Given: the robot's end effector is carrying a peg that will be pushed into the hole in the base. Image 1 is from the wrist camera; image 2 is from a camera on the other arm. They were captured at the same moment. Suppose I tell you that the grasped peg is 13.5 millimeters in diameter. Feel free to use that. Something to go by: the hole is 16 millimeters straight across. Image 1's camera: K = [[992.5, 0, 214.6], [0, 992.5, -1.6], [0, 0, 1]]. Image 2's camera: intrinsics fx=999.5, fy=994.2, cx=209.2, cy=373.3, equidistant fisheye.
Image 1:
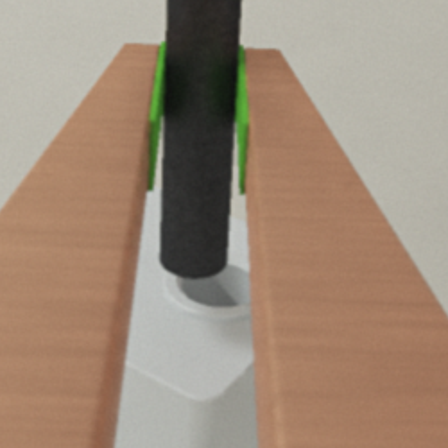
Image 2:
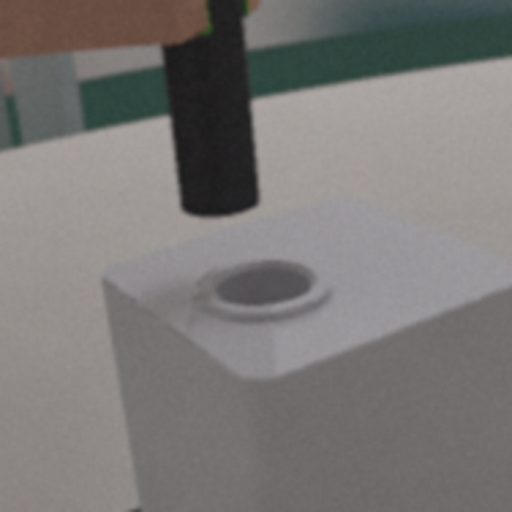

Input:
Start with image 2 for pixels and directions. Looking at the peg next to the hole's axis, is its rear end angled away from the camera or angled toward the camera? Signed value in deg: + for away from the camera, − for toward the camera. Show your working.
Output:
If it were straight, the peg would be seen about 70° from end-on
It's seen about 70° from end-on
Its rear end leans 70 - 70 = 0°
Answer: 0
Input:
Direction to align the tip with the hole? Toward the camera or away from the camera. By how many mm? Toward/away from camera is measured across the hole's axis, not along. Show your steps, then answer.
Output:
Image 2: tip at (220, 203), hole at (262, 281)
Image 1: tip at (193, 258), hole at (219, 280)
Let g be the gap along the axis, d the offset away from image 2's camera, and s the offset to the right in image 2
s ≈ -5.8 mm
In image 2 it looks 13.9 mm out along the axis: 0.91 g + 0.41 d + 0.01 s = 13.9
In image 1 it looks -5.2 mm across the axis (right is positive): -0.88 d - 0.47 s = -5.2
Solving: g = 11.3 mm, d = 9.0 mm
Answer: Toward, 9.0 mm
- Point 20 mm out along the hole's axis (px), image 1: (223, 195)
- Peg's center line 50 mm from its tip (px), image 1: (203, 18)
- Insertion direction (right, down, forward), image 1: [-0.04, 0.94, 0.33]
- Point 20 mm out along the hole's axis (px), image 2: (252, 167)
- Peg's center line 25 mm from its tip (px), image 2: (205, 59)
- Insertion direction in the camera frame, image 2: [0.10, 0.87, 0.49]
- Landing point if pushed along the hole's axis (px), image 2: (226, 263)
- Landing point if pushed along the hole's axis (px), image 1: (191, 307)
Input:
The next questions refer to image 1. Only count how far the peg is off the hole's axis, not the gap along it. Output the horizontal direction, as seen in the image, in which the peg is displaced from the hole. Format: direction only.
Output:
left
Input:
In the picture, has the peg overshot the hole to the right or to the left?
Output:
It has overshot to the left.
